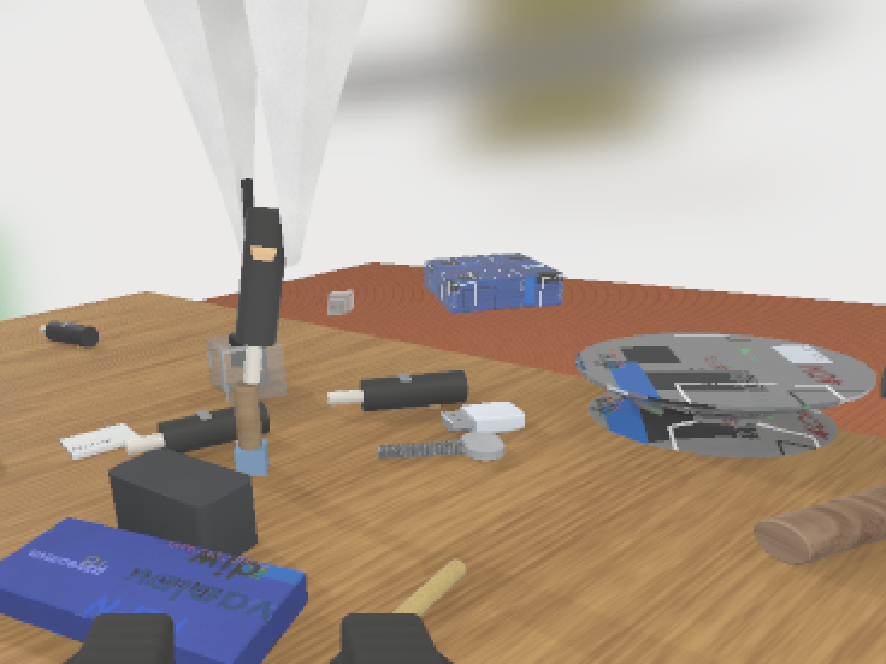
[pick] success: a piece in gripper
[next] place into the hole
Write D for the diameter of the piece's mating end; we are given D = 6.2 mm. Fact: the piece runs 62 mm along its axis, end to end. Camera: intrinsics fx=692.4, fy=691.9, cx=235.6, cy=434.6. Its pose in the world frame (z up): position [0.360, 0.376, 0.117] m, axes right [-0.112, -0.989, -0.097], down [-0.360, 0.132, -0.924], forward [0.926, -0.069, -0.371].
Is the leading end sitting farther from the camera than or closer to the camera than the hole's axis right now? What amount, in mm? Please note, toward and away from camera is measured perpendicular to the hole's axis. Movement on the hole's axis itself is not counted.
Hard to tell from this view: probably between 12.0 mm closer and 1.0 mm farther. I'd look again from closer, or from another side.
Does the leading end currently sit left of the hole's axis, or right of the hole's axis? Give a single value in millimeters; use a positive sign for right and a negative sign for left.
2.6
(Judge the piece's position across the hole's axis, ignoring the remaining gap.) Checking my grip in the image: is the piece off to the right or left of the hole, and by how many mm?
Right, 2.6 mm
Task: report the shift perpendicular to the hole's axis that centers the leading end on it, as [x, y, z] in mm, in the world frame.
[2.6, 2.3, 0.0]
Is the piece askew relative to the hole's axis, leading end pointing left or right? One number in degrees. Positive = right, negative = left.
-10.7
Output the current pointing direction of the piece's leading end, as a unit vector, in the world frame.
[0.03, 0.18, -0.98]
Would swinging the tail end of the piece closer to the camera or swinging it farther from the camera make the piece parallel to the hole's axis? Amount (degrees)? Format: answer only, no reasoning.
farther, 0.9°
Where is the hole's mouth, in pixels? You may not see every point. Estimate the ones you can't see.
(244, 383)
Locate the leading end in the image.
(251, 381)
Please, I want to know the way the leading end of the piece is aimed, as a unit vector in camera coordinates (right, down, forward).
[-0.09, 0.92, 0.38]
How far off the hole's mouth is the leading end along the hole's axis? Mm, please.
1.3 mm
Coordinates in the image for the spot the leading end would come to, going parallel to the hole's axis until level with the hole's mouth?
(251, 384)
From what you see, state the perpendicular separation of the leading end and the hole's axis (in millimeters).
3.5 mm
